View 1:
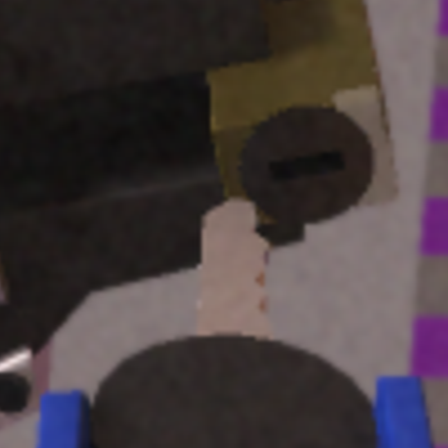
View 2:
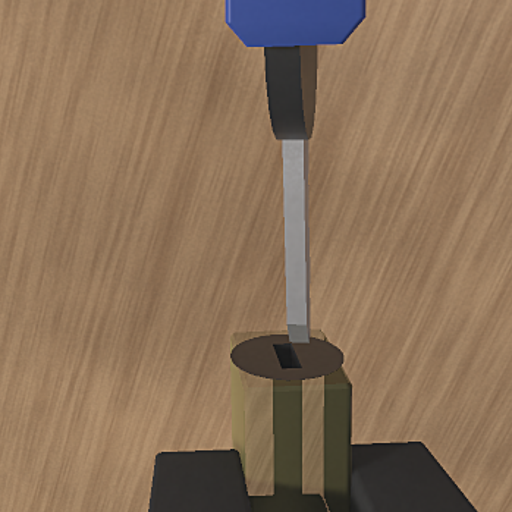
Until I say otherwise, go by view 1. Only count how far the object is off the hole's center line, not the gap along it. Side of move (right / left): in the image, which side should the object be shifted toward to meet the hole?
Right
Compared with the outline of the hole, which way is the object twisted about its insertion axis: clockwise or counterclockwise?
It's twisted clockwise.
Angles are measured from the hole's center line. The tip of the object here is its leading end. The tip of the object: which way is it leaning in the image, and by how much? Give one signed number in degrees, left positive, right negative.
-3°
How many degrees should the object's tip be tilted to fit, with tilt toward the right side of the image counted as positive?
-3°
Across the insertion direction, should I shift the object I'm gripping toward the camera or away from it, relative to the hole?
I should shift it toward the camera.
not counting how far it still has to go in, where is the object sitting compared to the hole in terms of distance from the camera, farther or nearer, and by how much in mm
farther, 1.0 mm
